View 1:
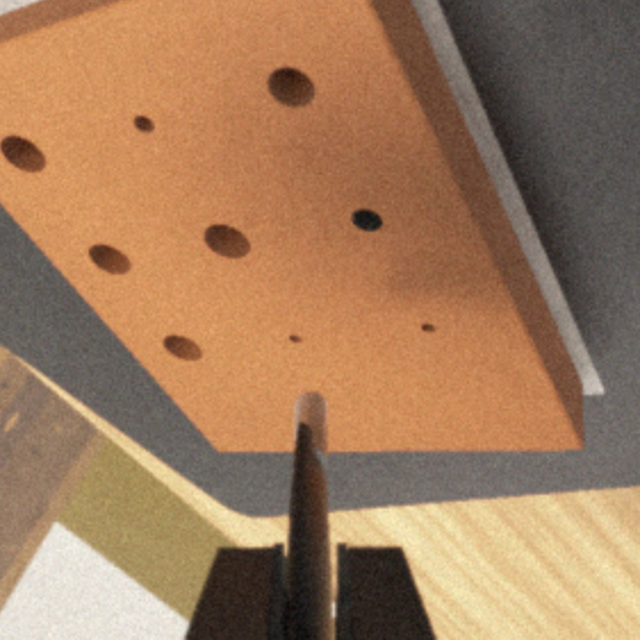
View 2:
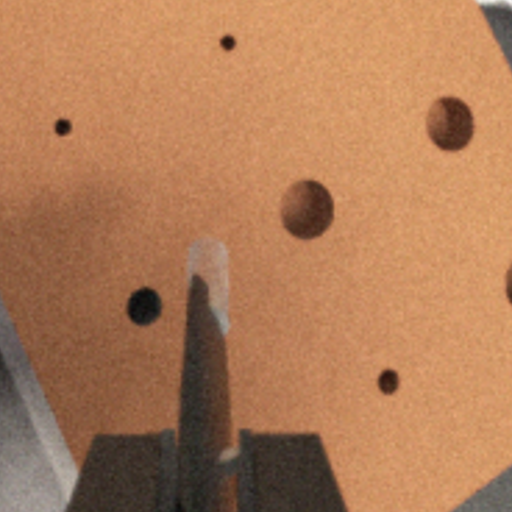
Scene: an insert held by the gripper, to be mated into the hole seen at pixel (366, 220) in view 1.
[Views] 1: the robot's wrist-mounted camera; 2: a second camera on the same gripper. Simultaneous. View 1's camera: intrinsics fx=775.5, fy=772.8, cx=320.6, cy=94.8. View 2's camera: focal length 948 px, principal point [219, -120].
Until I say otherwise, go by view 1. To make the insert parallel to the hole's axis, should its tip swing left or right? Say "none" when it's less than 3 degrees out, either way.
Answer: right
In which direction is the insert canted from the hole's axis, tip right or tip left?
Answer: left
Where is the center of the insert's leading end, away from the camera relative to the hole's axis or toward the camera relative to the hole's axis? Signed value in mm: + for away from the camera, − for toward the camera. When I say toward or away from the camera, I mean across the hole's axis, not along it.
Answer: 9
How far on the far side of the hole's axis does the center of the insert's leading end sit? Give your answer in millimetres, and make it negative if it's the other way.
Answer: 9
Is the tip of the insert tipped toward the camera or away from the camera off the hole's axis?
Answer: away
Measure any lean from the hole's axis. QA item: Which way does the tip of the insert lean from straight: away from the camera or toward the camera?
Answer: The tip leans 28° away from the camera.
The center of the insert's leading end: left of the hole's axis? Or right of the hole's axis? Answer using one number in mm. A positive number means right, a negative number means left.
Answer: -1
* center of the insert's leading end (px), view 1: [310, 404]
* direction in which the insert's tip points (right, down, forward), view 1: [-0.01, -0.22, 0.98]
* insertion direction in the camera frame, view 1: [0.24, -0.60, 0.76]
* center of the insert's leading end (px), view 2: [207, 253]
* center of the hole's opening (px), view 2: [144, 306]
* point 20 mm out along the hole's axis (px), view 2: [183, 350]
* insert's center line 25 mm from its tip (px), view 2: [207, 466]
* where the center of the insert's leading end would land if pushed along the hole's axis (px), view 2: [161, 223]
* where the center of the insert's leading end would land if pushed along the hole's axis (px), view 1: [351, 262]
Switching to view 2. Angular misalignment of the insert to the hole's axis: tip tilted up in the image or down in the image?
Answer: up
